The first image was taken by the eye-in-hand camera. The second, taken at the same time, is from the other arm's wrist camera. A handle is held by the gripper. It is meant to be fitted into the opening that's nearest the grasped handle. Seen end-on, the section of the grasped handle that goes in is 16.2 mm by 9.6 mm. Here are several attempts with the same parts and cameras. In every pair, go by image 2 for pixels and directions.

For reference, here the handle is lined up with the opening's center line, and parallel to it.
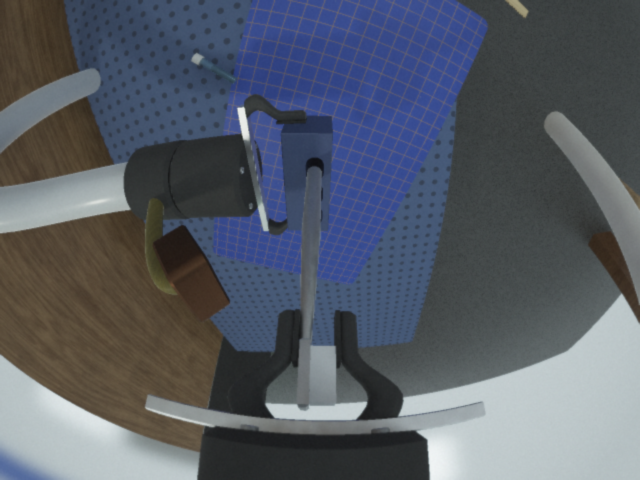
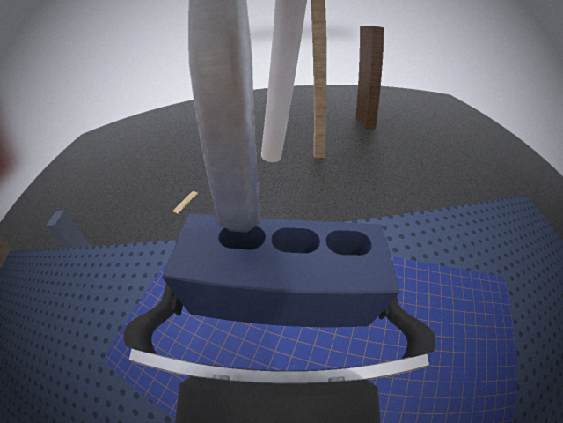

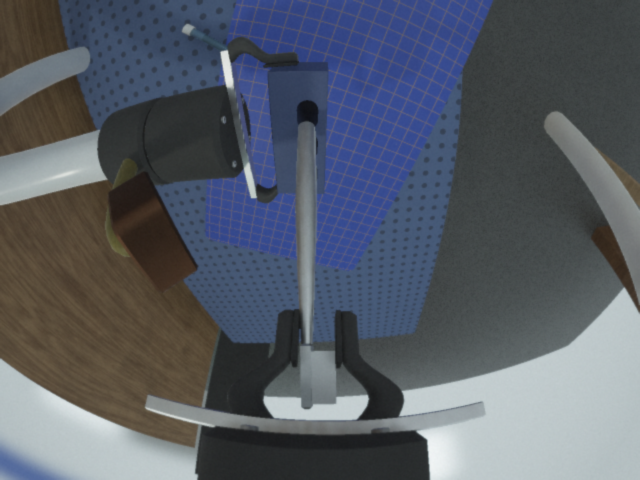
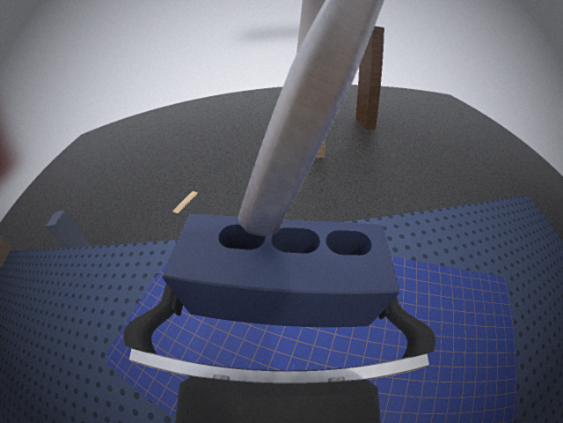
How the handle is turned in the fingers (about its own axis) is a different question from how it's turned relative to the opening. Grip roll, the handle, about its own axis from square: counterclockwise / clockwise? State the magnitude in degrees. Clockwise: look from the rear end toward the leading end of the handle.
5° counterclockwise

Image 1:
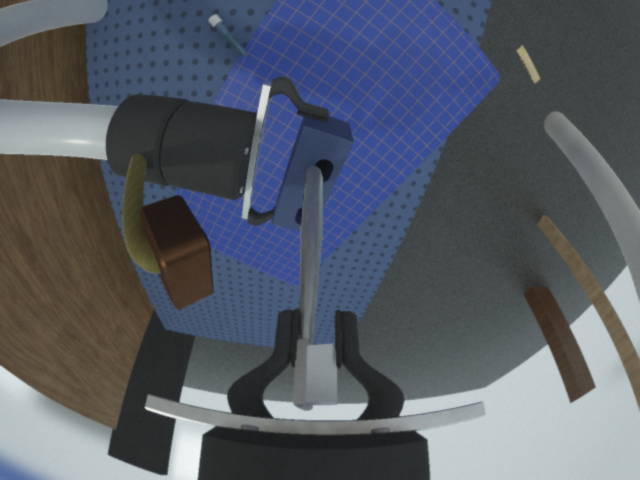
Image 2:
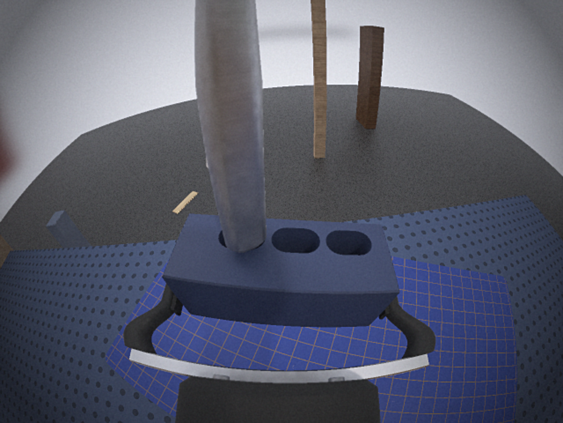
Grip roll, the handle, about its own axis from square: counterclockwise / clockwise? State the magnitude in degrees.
14° counterclockwise
